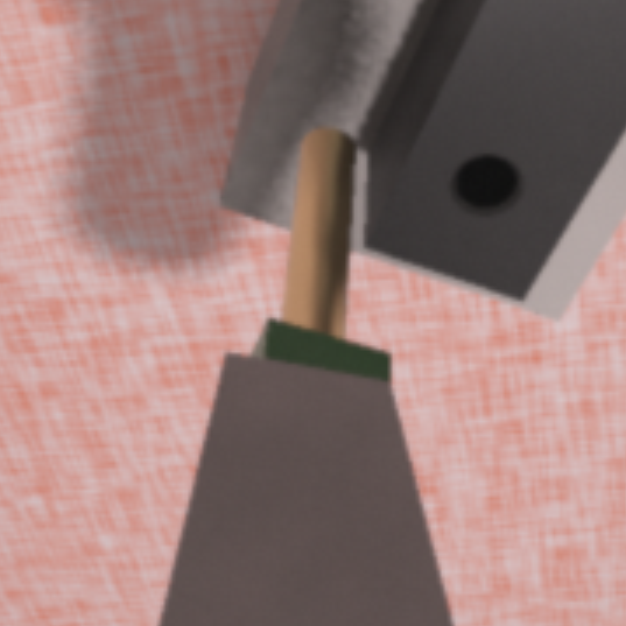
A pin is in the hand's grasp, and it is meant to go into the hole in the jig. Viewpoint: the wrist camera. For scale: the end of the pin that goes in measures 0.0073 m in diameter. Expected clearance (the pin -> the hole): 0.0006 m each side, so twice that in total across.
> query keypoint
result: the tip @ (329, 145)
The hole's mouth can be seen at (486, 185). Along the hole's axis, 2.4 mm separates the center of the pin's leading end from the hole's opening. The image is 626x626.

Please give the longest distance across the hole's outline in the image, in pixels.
62 px

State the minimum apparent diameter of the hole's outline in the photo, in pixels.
52 px

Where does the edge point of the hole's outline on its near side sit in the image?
(487, 159)

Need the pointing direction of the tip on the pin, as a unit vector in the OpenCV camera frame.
[0.01, -0.64, 0.77]

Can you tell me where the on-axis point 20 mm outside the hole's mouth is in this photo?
(497, 272)

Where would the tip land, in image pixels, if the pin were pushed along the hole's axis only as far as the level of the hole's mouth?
(330, 136)

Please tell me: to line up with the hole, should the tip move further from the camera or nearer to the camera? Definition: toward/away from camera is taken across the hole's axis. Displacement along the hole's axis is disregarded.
Further

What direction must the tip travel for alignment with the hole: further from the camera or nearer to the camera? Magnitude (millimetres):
Further, 8.3 mm

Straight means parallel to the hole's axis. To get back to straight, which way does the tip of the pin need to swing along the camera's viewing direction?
Away from the camera
